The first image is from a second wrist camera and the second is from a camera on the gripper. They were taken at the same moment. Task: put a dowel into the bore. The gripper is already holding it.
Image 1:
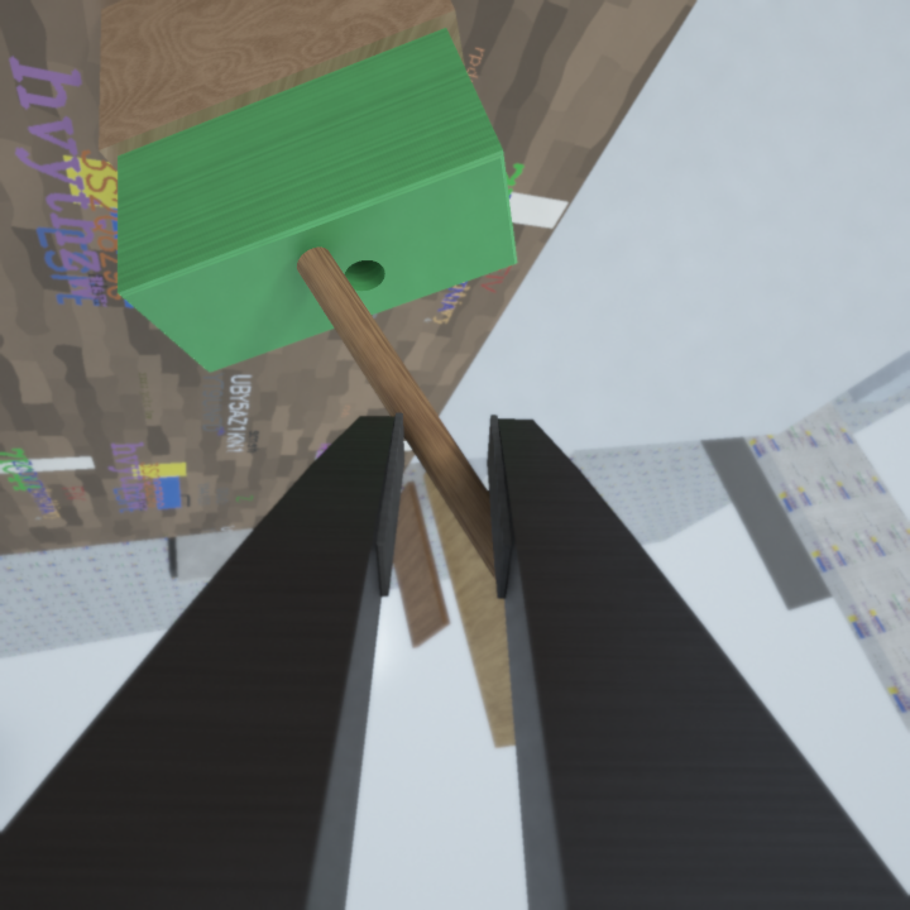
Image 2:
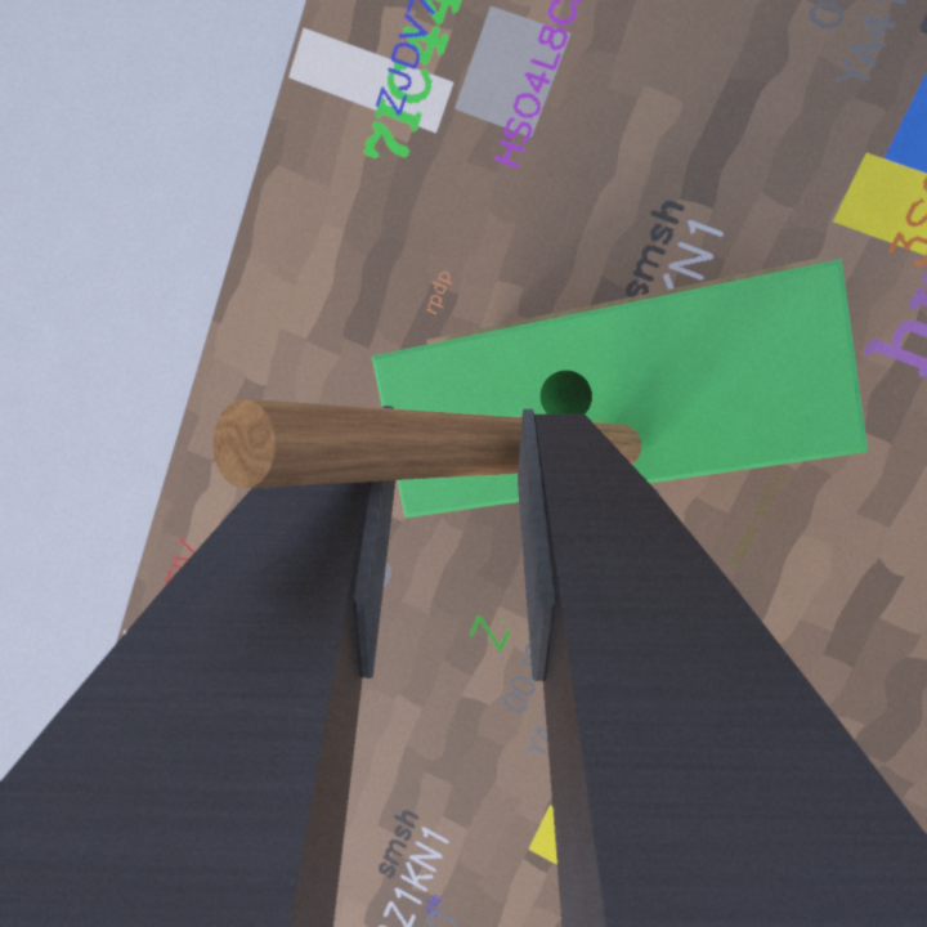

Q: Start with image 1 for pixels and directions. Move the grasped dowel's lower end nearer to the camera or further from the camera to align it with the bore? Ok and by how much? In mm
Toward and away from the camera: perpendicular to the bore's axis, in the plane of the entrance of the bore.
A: 7.4 mm further
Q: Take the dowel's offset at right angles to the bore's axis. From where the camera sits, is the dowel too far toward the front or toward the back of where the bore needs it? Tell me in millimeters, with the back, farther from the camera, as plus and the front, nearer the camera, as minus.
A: -7.4 mm
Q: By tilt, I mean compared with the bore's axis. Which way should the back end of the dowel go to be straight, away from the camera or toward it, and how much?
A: Toward the camera, 8 degrees.
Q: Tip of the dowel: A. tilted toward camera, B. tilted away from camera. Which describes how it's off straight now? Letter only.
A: A
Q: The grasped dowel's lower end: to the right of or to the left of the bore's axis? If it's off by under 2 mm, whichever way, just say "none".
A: Left
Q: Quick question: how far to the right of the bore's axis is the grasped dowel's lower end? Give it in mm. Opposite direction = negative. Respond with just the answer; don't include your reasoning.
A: -9.0
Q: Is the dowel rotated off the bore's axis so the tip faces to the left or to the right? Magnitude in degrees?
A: 18 deg left
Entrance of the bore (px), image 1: (364, 276)
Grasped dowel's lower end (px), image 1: (313, 261)
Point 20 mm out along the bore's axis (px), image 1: (385, 354)
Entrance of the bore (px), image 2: (565, 396)
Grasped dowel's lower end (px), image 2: (620, 446)
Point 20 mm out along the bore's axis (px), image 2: (544, 409)
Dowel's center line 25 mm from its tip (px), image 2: (547, 445)
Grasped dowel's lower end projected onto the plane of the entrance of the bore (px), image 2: (621, 444)
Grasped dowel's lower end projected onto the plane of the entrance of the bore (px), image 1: (312, 256)
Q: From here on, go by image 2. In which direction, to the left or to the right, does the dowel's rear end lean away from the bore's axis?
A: Left
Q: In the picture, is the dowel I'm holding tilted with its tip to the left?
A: No
